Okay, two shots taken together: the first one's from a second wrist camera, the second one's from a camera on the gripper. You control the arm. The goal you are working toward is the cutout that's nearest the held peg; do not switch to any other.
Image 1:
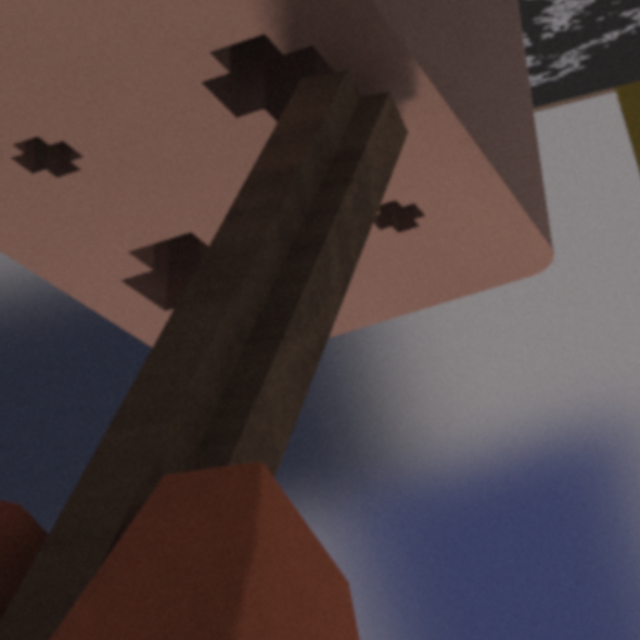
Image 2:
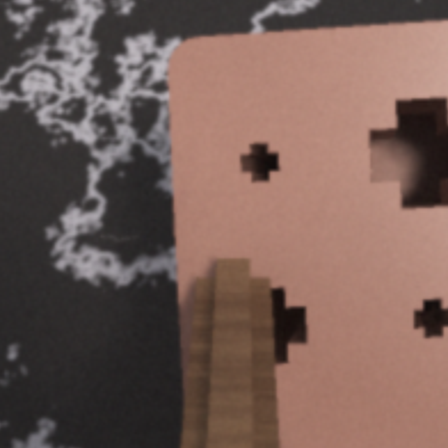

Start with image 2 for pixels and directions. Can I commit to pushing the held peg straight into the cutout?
Not yet. Tilt the held peg's tail end 7° left and 20° up in the image, pivoting on its tip. Turn it 4° counterclockwise, as seen from its tail end. Move the held peg 5.0 mm right and 5.5 mm down in the image. Then guide it straight in.
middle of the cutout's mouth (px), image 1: [273, 82]
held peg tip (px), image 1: [348, 121]
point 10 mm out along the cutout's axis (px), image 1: [273, 161]
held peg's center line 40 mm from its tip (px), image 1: [217, 401]
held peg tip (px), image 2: [233, 291]
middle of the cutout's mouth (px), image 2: [268, 326]
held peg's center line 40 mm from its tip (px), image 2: [231, 436]
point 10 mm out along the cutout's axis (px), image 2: [260, 335]
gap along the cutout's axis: 2.3 mm
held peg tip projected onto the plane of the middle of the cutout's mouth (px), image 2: [235, 290]
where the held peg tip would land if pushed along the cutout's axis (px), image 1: [347, 104]
